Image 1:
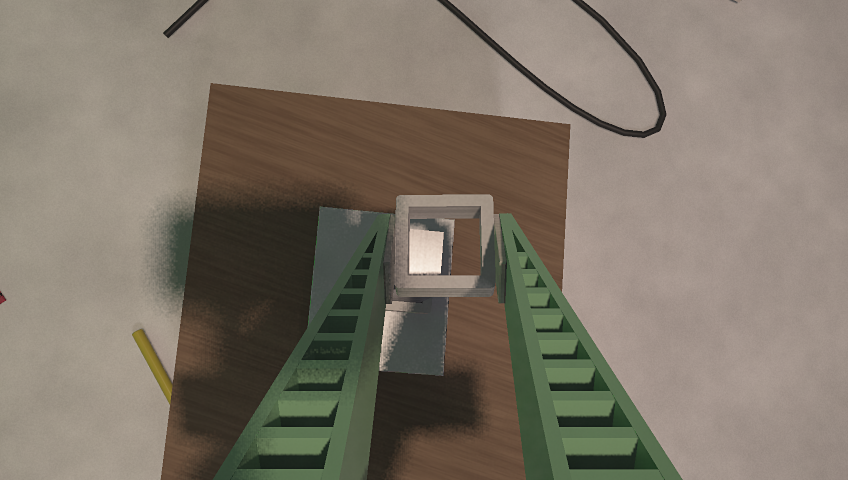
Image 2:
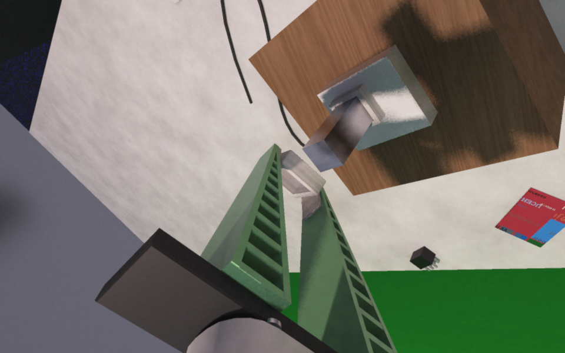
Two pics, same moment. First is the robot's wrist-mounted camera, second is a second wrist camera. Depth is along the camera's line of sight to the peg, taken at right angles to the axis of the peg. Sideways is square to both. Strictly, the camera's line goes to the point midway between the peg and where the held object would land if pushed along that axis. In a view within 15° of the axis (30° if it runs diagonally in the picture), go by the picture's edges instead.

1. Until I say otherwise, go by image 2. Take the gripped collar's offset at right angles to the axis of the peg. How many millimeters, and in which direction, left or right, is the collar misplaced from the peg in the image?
7.1 mm, left
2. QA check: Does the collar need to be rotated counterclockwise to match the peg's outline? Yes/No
No
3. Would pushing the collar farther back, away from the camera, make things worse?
No
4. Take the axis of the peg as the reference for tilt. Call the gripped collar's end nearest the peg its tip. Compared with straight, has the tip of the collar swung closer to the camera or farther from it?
closer
